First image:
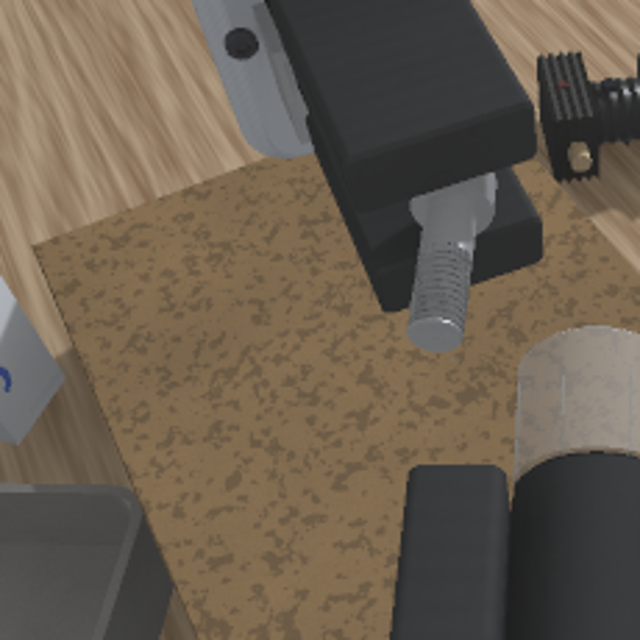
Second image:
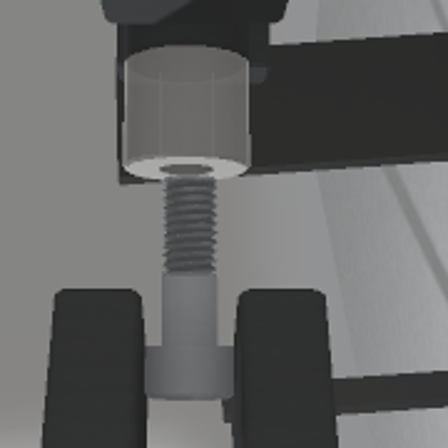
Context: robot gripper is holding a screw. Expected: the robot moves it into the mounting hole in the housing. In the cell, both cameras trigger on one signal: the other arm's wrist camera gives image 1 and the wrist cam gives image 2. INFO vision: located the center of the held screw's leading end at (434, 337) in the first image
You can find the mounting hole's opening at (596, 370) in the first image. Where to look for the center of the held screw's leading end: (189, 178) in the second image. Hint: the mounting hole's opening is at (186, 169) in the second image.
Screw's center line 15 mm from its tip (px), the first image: (449, 227)
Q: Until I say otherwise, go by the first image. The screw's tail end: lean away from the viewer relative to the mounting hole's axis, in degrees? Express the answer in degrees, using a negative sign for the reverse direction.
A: 0
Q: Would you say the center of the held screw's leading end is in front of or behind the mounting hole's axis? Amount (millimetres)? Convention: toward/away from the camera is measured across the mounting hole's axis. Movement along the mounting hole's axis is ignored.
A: Behind, 1.9 mm
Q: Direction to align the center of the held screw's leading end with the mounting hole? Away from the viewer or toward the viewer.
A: Toward
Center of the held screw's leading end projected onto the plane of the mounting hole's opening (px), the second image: (189, 137)
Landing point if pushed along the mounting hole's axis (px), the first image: (431, 372)
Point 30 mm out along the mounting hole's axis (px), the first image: (596, 156)
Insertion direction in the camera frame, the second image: [0.00, -0.99, 0.15]
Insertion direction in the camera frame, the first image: [-0.01, 0.83, -0.55]
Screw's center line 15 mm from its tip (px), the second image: (189, 321)
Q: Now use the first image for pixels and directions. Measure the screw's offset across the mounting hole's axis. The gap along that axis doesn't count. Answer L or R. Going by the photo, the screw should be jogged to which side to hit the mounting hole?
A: R
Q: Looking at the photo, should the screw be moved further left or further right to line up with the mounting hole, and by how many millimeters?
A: Further right, 16.6 mm
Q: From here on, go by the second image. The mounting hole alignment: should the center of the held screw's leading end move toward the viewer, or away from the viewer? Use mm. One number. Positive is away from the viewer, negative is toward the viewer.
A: 16.7
